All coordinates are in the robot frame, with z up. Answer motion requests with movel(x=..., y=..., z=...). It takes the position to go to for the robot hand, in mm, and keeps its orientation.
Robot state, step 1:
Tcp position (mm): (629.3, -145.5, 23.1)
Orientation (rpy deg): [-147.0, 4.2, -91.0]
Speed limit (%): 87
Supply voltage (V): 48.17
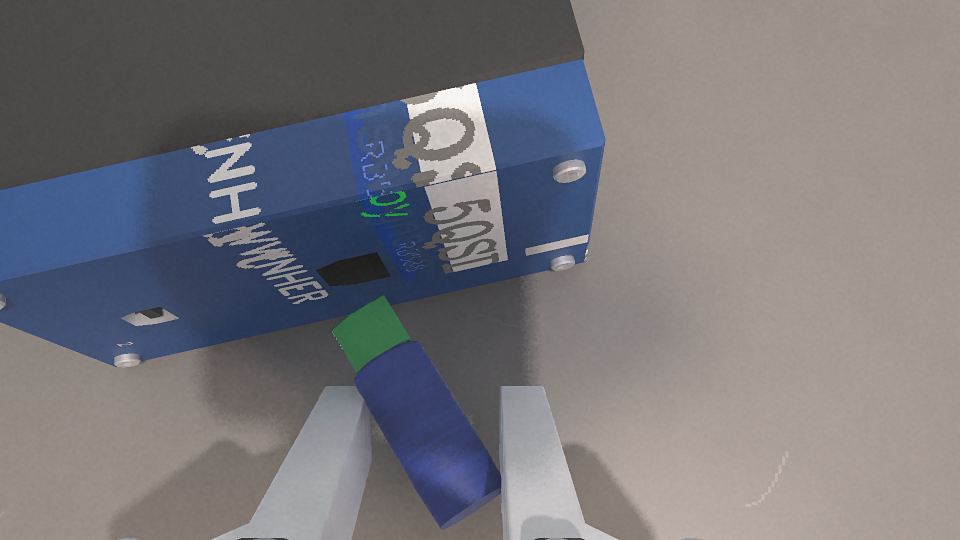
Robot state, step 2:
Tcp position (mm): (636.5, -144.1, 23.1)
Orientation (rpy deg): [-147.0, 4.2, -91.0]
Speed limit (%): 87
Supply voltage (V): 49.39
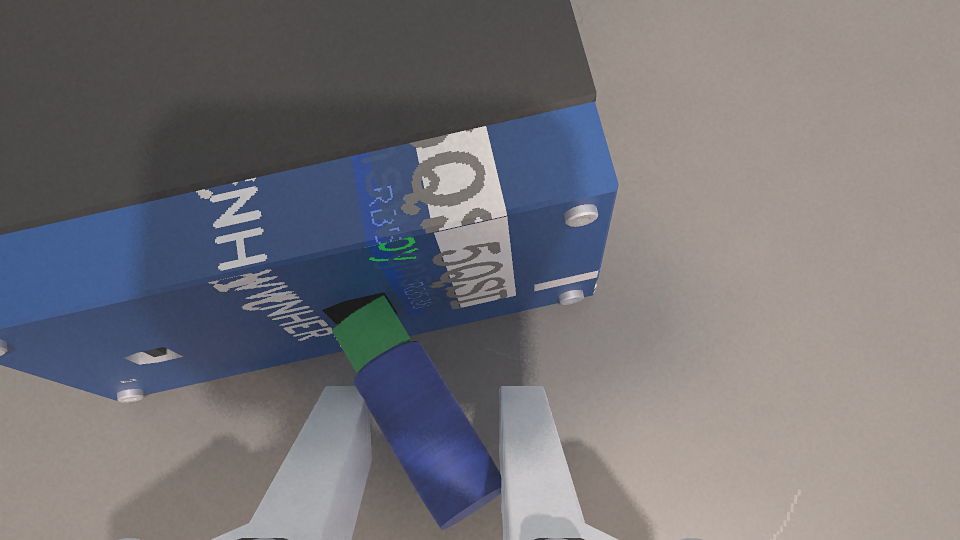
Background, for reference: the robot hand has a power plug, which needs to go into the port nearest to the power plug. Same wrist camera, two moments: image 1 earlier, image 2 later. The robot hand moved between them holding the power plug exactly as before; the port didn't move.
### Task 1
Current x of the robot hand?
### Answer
636.5 mm

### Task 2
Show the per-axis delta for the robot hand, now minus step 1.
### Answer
(7.2, 1.4, 0.0)
